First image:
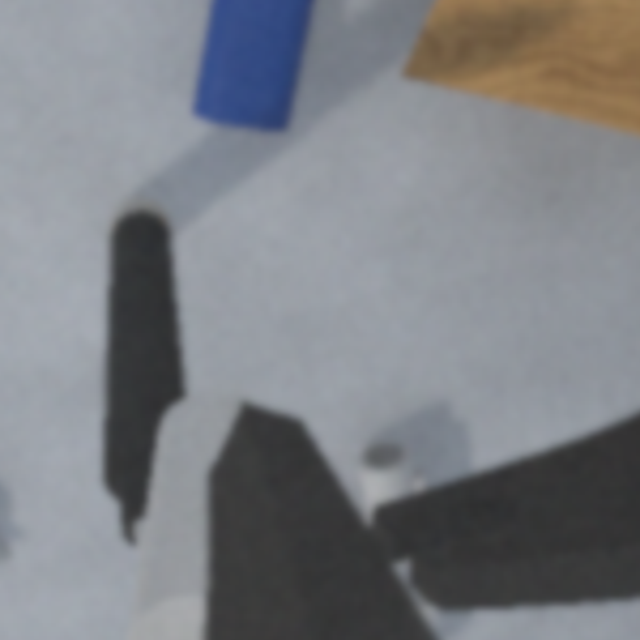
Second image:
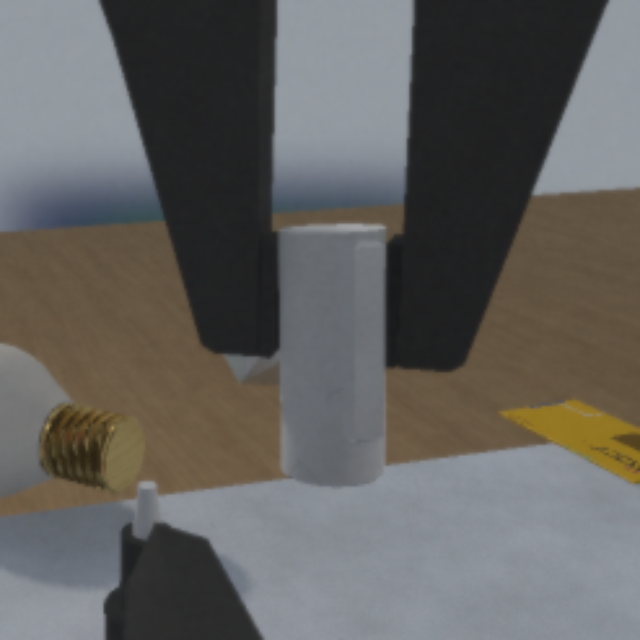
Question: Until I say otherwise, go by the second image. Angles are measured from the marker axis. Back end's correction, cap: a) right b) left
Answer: a
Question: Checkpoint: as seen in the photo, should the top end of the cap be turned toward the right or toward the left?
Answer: right
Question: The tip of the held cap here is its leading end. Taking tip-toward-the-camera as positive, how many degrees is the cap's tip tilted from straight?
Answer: 7 degrees
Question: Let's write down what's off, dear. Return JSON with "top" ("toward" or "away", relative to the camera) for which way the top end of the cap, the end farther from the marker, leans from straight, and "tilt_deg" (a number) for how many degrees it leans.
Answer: {"top": "away", "tilt_deg": 7}
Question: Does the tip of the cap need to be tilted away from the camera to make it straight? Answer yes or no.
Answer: yes
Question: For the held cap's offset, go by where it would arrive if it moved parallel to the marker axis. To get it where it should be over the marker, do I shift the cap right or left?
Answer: left
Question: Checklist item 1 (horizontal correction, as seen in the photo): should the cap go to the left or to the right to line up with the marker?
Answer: Left
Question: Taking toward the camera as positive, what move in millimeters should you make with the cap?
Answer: -5.3 mm
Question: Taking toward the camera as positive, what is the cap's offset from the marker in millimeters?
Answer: 5.3 mm
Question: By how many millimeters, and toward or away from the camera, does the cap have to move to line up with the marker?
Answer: 5.3 mm away from the camera.
